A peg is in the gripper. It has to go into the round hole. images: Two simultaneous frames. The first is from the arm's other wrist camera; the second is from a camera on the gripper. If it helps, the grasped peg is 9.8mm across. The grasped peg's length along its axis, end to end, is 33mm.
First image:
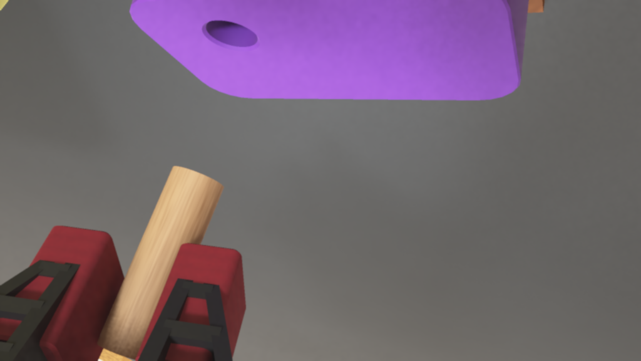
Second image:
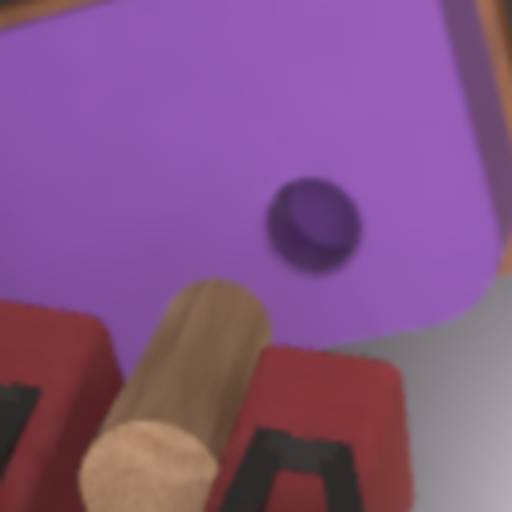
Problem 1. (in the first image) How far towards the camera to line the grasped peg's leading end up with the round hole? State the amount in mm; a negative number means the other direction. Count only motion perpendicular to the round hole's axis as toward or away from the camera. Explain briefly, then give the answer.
The first image: tip at (198, 177), round hole at (231, 36)
The second image: tip at (217, 332), round hole at (310, 226)
Let g be the gap along the axis, d the offset away from the first image's camera, and s the offset to the right in the first image
s ≈ 0.4 mm
In the first image it looks 25.8 mm out along the axis: 0.89 g + 0.45 d = 25.8
In the second image it looks 12.4 mm out along the axis: 0.36 g - 0.87 d + 0.34 s = 12.4
Solving: g = 29.9 mm, d = -1.7 mm
=> -1.7
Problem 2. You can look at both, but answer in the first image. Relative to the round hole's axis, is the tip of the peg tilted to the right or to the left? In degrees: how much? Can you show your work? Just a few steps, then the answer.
Tip at (198, 177)
30 mm back along its center line: (130, 338)
If it were straight, that would be at (157, 345)
The difference has a component of 27.7 px to the left
At about 6.04 px/mm, that's 27.7 / 6.04 = 4.6 mm
Its tail end leans asin(4.6 / 30) = 9° that way, so its tip points to the right
=> right, 9°
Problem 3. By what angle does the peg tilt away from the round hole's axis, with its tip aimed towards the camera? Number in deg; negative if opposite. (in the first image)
4
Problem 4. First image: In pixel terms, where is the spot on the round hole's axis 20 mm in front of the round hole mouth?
(208, 130)
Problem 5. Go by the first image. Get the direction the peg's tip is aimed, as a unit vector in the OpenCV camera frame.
[0.34, -0.91, 0.22]
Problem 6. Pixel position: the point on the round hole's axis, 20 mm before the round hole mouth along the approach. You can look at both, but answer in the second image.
(258, 282)
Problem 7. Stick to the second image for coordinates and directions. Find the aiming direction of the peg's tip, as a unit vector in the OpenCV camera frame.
[-0.11, -0.23, 0.97]
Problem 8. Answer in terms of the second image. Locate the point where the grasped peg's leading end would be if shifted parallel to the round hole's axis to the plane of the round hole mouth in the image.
(301, 240)
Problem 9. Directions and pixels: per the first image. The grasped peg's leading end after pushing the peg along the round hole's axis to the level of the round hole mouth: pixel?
(234, 32)
